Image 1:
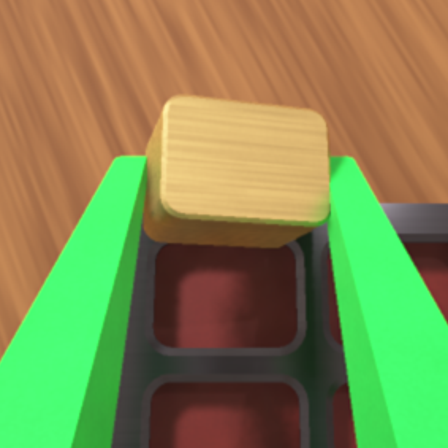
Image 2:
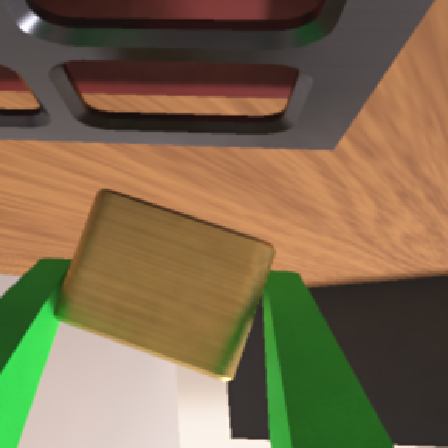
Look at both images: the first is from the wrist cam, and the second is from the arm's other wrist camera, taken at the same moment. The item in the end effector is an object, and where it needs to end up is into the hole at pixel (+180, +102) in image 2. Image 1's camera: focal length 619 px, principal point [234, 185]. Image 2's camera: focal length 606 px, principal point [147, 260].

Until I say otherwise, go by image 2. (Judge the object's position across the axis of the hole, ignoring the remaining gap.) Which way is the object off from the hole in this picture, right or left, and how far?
Right, 3 mm
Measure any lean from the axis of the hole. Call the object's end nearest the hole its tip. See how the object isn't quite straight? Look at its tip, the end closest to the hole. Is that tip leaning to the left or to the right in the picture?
Right
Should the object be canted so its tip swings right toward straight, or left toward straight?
Left
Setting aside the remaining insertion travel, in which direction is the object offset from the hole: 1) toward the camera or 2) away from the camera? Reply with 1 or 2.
2
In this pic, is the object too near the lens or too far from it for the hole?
Too far
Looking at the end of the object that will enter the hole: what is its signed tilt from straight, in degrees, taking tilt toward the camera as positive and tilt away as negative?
2°
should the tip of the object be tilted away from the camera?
yes
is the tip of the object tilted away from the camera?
no
